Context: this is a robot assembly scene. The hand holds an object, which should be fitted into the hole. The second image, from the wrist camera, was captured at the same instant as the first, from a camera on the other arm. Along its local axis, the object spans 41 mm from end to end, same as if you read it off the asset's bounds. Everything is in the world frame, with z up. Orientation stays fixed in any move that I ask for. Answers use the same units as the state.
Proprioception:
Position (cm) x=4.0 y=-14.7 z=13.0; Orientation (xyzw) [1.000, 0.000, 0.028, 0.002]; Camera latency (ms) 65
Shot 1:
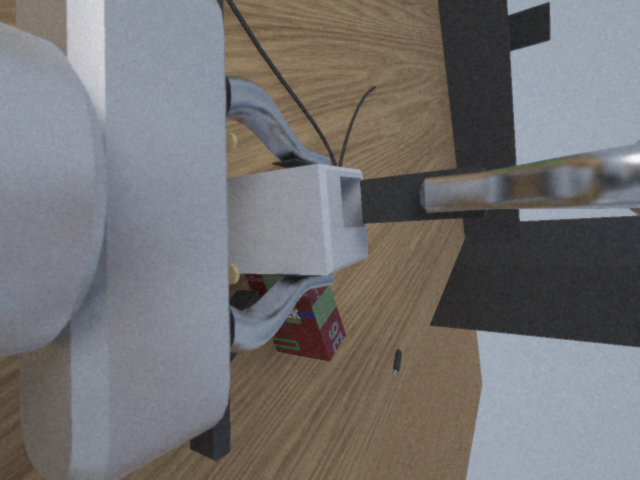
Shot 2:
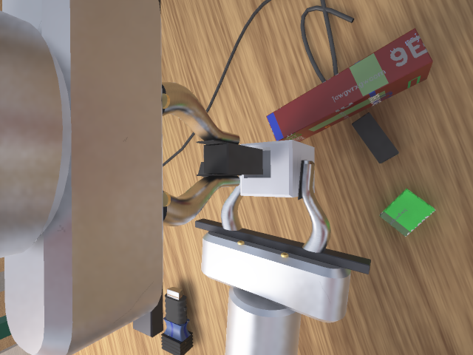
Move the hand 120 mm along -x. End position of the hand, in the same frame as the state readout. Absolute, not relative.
x=-8.0 y=-14.7 z=13.0
